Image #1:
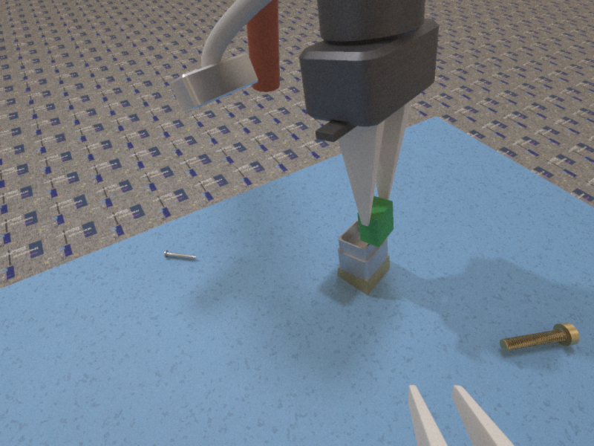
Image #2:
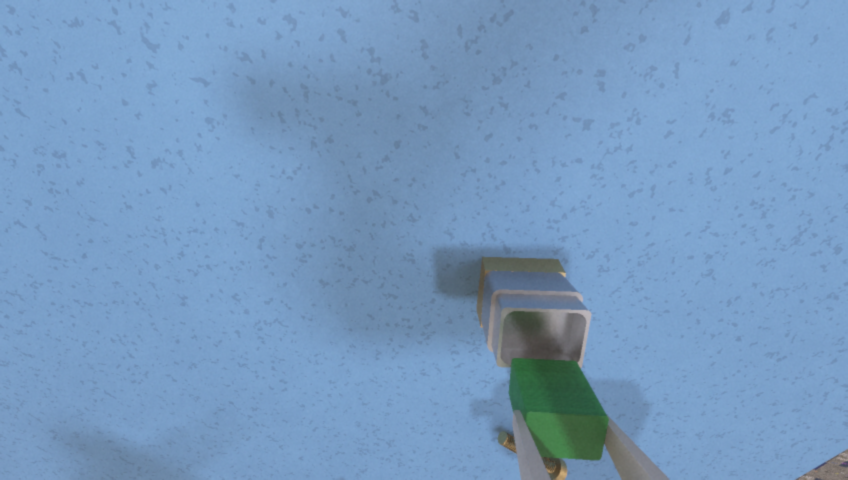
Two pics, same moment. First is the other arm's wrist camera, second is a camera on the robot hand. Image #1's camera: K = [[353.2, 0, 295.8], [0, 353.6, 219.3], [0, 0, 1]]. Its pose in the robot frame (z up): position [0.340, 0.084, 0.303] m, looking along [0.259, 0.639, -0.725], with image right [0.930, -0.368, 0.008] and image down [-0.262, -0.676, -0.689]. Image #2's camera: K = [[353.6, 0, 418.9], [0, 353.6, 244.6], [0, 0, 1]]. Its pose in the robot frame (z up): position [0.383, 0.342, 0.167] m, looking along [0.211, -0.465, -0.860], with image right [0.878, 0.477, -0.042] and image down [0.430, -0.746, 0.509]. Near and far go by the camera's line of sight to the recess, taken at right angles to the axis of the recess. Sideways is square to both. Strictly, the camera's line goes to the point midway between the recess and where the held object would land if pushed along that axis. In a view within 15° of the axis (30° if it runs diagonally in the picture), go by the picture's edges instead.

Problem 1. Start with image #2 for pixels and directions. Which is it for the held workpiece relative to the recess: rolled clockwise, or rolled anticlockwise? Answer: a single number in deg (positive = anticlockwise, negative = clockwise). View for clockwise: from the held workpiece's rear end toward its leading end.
1.0
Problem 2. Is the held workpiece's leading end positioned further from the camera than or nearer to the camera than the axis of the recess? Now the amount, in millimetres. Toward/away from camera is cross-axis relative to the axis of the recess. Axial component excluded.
Further, 14.6 mm
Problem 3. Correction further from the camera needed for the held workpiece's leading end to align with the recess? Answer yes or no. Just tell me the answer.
No
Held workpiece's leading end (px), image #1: (377, 234)
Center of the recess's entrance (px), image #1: (361, 232)
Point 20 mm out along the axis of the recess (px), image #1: (360, 216)
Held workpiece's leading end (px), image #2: (542, 378)
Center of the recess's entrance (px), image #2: (542, 339)
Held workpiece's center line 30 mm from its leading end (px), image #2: (563, 433)
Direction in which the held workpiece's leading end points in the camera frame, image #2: [0.08, -0.29, 0.95]
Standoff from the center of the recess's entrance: 4.5 mm
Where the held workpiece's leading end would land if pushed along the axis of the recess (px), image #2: (539, 371)
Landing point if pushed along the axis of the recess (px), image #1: (377, 238)
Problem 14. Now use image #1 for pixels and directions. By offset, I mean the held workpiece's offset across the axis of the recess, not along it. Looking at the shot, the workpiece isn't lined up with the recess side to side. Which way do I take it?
Left
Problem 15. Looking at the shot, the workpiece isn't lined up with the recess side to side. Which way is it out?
Right
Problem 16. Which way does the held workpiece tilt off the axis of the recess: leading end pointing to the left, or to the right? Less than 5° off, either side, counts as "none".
none
